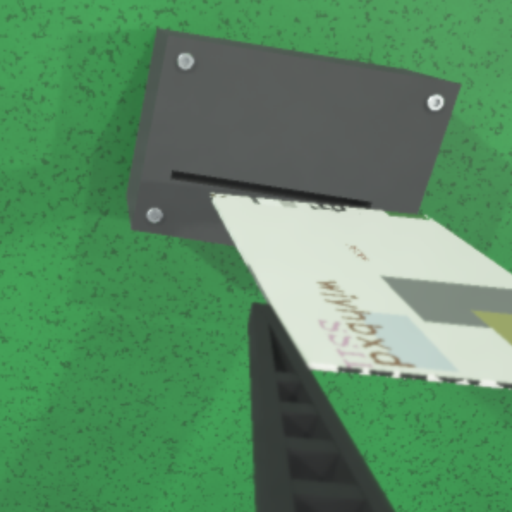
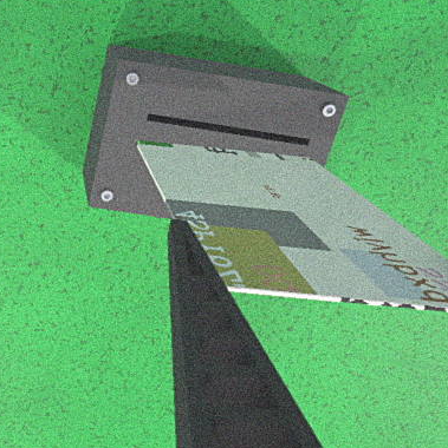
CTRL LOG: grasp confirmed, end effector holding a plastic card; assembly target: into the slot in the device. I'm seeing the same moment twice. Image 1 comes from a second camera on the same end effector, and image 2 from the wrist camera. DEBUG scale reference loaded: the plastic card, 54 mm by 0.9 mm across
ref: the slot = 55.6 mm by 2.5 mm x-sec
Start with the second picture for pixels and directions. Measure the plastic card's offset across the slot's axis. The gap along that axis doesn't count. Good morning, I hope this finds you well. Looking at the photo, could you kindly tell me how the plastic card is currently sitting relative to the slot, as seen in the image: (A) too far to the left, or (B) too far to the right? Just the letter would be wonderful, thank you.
A
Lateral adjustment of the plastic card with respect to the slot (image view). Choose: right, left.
Right
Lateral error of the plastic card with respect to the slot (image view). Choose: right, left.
Left
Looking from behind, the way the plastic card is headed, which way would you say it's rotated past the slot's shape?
Counterclockwise.
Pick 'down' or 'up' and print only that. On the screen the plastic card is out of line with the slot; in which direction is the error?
down
